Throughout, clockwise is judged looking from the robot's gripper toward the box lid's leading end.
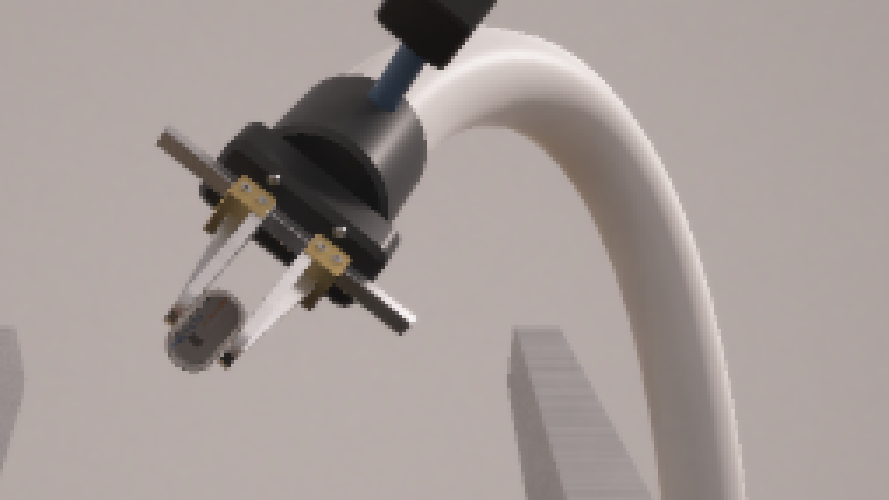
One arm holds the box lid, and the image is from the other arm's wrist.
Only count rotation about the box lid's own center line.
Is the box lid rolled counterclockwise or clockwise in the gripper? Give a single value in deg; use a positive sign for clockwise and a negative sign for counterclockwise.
-4
